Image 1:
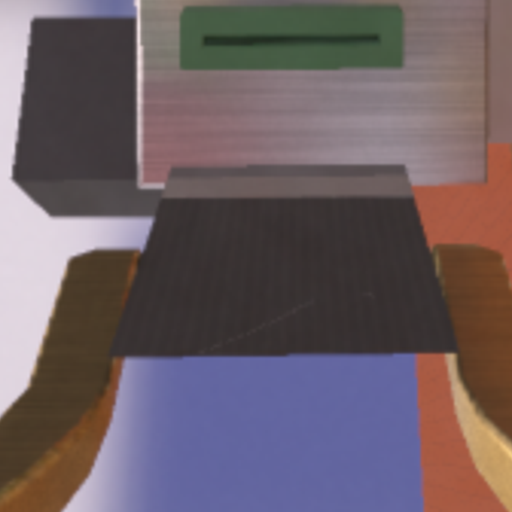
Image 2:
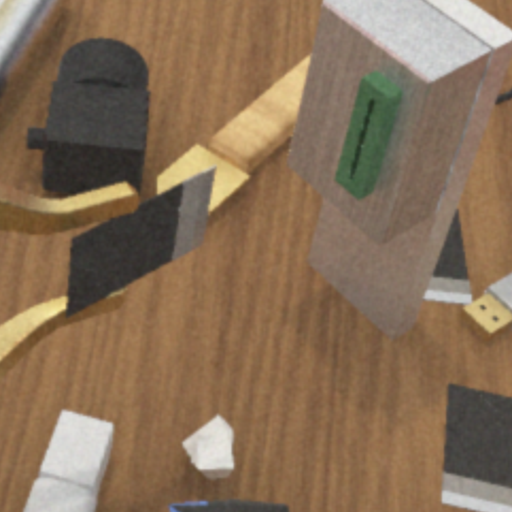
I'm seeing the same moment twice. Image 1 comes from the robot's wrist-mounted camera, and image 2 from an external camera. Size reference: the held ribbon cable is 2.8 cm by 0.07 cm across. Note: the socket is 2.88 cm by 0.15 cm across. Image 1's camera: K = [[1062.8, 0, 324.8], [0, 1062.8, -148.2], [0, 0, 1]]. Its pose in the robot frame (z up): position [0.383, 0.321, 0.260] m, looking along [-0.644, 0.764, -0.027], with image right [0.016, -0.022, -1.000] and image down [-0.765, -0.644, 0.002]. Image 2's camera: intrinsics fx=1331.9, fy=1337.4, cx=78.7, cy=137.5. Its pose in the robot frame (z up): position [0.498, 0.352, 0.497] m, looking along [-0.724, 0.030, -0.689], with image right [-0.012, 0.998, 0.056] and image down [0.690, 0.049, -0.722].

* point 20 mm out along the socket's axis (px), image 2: (304, 170)
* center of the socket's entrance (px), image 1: (291, 40)
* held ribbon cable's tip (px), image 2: (208, 205)
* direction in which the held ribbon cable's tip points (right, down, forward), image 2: [0.80, -0.38, 0.46]
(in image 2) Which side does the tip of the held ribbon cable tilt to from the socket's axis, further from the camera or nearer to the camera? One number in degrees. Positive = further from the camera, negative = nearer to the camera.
0.0
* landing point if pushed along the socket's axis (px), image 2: (349, 131)
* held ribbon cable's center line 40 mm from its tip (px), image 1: (284, 337)
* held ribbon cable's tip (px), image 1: (288, 167)
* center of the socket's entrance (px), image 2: (360, 140)
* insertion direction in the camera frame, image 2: [0.80, -0.38, 0.46]
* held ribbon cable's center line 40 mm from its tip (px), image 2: (77, 275)
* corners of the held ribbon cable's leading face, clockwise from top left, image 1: (175, 166), (400, 163), (400, 169), (175, 171)
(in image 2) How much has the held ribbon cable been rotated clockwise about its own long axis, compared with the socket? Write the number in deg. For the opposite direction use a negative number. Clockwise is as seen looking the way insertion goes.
0.0
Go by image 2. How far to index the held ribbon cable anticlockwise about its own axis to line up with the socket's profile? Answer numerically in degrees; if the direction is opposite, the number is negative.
0.0
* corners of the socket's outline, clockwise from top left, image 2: (369, 97), (374, 101), (351, 181), (347, 178)
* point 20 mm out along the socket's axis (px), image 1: (291, 71)
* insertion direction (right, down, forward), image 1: [-0.03, -0.05, 1.00]
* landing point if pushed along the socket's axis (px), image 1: (290, 65)
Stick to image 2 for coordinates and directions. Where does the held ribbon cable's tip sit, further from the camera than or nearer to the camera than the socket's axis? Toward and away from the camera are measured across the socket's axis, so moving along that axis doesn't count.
further
